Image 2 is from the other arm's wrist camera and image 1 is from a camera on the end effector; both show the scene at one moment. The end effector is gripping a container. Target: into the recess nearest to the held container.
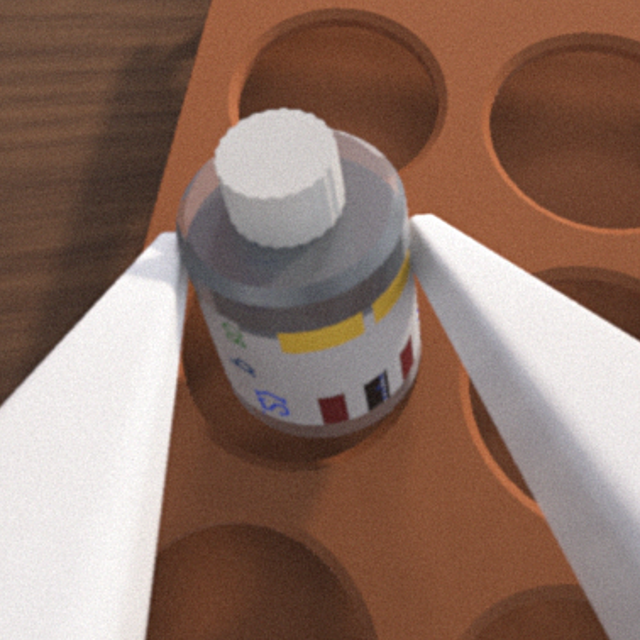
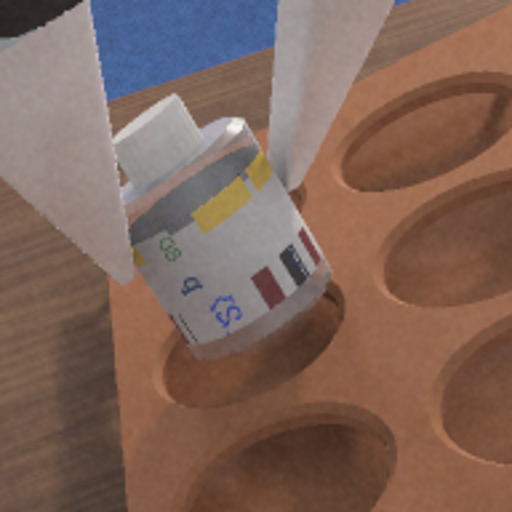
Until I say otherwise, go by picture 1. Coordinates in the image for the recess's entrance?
[292, 338]

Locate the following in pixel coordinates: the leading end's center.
[321, 349]

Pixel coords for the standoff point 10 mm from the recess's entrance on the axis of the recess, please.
[289, 323]

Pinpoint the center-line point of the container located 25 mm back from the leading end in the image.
[304, 275]

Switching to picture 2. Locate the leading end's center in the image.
[264, 318]

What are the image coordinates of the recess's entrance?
[245, 338]

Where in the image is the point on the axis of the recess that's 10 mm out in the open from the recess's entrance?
[231, 308]

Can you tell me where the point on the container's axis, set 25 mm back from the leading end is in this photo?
[213, 236]

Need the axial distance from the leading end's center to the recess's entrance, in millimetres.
5.1

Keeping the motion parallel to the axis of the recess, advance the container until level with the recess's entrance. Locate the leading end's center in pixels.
[271, 333]

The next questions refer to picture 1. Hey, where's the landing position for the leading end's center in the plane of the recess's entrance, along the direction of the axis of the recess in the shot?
[322, 357]

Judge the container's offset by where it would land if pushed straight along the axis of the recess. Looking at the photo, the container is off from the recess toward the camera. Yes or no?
Yes

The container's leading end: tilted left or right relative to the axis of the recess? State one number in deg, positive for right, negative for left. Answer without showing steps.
4

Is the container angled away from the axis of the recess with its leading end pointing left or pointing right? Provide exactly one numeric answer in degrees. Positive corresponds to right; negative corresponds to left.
4

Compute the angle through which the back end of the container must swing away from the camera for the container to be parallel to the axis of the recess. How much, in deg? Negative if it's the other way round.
-16

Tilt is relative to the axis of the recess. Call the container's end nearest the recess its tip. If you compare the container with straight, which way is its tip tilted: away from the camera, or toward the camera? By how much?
Toward the camera, 16 degrees
